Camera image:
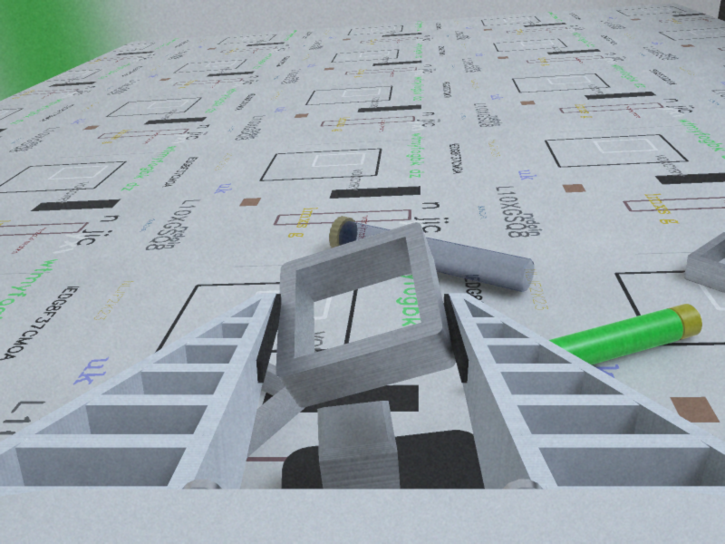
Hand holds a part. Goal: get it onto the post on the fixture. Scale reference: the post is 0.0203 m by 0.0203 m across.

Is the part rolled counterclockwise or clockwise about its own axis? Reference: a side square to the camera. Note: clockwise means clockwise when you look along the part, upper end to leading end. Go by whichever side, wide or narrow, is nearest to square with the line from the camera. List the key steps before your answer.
Across its leading end, its midline runs from (298, 347) to (444, 306)
Square to the camera, that would run from (300, 362) to (438, 292)
So it's rolled about 15° clockwise
=> clockwise
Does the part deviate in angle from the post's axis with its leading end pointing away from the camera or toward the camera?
away
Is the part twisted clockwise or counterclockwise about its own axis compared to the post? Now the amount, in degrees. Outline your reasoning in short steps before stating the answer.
Across its leading end, its midline runs from (298, 347) to (444, 306)
Matched to the post, that would run from (298, 351) to (443, 302)
So it's rolled about 4° clockwise
=> clockwise, 4°
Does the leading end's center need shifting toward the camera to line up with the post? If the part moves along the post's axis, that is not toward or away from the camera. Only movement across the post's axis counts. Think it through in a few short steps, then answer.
Leading end at (369, 327), post at (354, 423)
Gap along the axis ≈ 31.5 mm
Pushed straight on, it lands at (378, 426)
Its miss has a component of 4.9 px toward the camera
Scale that way ≈ 2.55 px/mm
Offset = 4.9 / 2.55 = 1.9 mm
=> no
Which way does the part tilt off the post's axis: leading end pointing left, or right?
right
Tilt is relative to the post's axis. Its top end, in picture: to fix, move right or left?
right
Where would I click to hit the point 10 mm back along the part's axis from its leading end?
(356, 300)
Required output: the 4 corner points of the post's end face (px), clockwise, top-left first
(323, 407), (381, 400), (388, 441), (325, 448)
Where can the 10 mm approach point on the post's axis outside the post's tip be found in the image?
(351, 394)
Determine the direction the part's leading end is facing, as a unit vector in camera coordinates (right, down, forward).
[0.33, 0.69, 0.65]
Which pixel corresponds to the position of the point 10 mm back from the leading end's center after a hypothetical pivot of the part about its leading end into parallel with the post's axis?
(366, 291)
